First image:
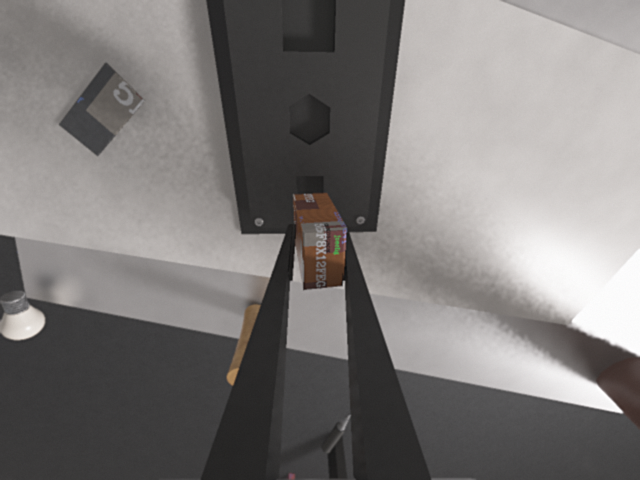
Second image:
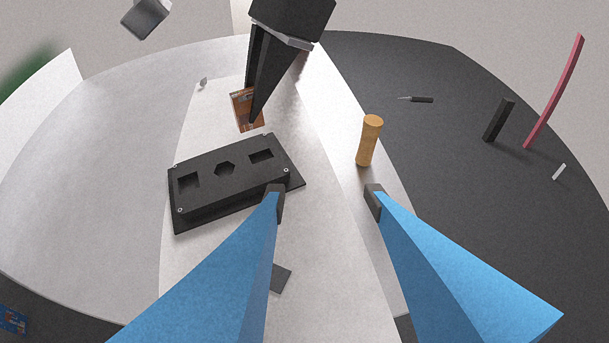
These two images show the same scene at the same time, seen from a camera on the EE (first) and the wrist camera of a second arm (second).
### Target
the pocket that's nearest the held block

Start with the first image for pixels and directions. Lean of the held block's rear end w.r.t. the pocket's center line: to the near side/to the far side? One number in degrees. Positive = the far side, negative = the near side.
0
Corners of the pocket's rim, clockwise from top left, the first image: (296, 175), (323, 175), (323, 215), (297, 215)
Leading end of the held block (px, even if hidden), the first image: (310, 218)
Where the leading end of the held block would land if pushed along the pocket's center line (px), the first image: (308, 188)
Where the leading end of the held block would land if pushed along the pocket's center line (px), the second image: (257, 158)
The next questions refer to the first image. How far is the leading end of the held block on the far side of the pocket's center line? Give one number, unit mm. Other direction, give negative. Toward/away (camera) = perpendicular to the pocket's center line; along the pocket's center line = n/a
-6
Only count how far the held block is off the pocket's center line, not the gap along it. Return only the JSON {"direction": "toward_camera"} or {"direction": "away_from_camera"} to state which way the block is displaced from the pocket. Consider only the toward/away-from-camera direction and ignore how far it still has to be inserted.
{"direction": "toward_camera"}
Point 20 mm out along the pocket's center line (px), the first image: (311, 207)
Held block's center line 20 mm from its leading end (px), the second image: (247, 110)
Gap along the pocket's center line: 49 mm
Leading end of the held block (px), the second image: (250, 126)
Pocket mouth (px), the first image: (310, 196)
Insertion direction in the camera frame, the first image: [-0.06, -0.49, 0.87]
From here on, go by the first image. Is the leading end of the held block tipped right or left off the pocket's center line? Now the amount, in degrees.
Left, 6 degrees
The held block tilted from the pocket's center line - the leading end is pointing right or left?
Left
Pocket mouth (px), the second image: (260, 156)
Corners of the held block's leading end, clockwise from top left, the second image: (238, 127), (259, 119), (264, 125), (241, 133)
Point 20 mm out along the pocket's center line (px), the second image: (258, 143)
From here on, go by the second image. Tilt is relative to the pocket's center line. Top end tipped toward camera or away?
away
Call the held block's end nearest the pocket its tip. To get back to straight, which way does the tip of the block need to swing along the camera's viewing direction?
Away from the camera
